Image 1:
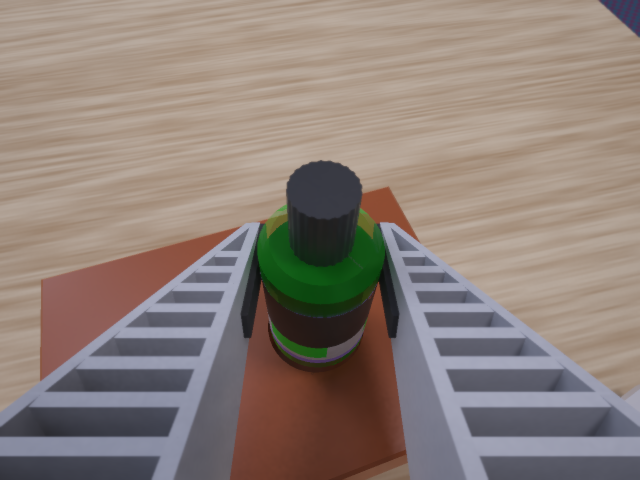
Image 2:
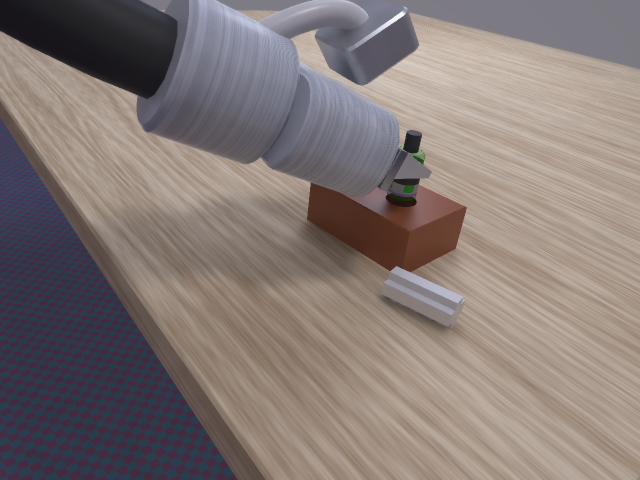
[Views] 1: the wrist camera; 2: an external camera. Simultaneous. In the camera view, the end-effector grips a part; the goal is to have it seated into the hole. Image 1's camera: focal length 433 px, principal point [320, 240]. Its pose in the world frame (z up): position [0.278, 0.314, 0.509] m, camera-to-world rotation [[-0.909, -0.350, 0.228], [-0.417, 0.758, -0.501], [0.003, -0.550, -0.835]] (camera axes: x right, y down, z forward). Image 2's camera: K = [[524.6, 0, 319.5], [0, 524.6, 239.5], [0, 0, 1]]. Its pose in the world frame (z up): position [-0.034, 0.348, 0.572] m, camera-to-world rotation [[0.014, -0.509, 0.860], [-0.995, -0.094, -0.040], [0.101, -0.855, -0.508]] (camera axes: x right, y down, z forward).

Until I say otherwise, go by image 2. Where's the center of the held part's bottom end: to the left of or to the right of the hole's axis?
Left
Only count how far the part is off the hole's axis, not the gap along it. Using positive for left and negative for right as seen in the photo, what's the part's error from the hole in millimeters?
+0.7 mm
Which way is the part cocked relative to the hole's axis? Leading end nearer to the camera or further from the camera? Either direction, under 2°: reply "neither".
neither
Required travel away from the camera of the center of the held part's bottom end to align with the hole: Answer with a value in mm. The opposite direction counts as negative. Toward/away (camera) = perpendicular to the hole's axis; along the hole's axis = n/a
0.8
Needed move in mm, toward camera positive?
-0.8 mm
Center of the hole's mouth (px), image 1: [316, 324]
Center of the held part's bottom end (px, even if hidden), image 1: [317, 324]
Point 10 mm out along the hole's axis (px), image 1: [315, 305]
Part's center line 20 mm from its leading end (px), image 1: [319, 282]
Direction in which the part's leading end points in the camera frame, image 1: [-0.03, 0.55, 0.83]
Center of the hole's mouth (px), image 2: [401, 199]
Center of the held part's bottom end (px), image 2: [400, 196]
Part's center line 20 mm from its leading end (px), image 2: [406, 170]
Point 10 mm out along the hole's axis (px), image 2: [403, 186]
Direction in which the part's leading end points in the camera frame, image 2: [-0.11, 0.84, 0.53]
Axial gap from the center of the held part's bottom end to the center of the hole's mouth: 2.6 mm
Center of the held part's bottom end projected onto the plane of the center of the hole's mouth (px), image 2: [400, 200]
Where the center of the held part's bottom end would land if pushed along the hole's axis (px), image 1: [317, 329]
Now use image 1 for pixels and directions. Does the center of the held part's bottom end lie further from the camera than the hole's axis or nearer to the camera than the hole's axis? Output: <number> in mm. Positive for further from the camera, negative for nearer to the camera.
-1.1
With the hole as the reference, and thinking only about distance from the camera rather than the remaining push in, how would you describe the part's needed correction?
Further from the camera
